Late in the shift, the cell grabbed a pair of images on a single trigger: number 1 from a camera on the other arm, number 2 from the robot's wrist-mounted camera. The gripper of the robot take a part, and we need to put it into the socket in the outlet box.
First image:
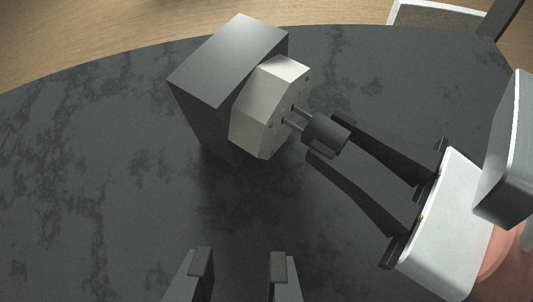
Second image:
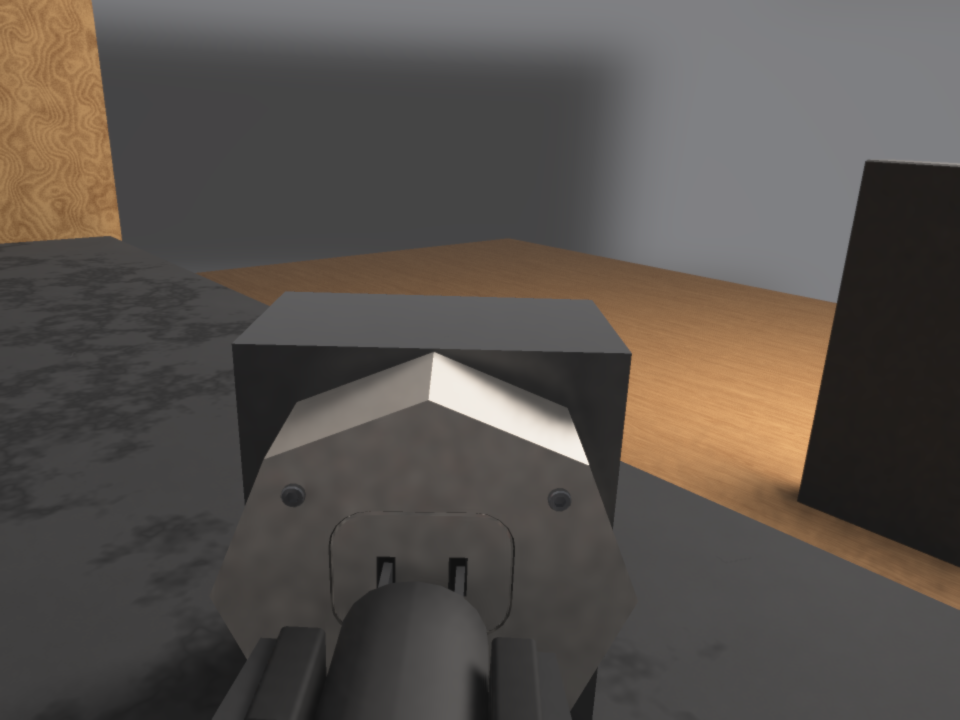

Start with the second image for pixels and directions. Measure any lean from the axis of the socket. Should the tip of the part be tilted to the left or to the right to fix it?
The tip should be tilted to the left.
